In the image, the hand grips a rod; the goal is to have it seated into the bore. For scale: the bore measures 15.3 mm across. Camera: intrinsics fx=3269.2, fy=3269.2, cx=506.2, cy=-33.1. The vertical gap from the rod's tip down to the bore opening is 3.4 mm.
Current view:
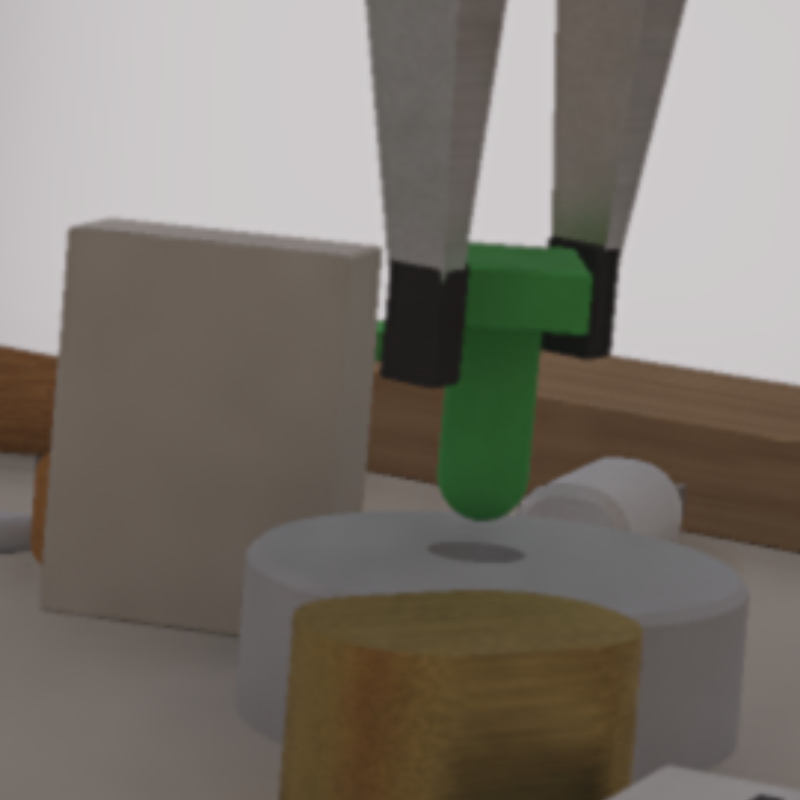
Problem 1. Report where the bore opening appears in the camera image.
(476, 552)
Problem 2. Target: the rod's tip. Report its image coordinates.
(479, 519)
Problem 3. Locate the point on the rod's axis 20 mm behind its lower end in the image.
(490, 393)
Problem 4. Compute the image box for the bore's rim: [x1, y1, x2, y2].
[427, 541, 525, 563]
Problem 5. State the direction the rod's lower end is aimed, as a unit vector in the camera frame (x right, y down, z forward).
[-0.09, 0.99, 0.06]
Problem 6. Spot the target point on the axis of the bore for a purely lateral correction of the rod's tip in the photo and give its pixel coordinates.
(478, 530)
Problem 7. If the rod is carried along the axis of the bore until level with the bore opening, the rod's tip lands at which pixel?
(477, 540)
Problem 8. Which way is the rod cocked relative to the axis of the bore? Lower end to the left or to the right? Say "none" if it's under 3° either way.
none
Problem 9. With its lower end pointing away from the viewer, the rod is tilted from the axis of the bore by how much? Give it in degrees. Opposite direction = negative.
2
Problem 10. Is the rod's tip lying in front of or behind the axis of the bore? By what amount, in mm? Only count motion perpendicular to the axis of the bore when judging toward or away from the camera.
Hard to tell from this view: somewhere between 0.0 mm and 11.0 mm behind. I'd look again from closer, or from another side.
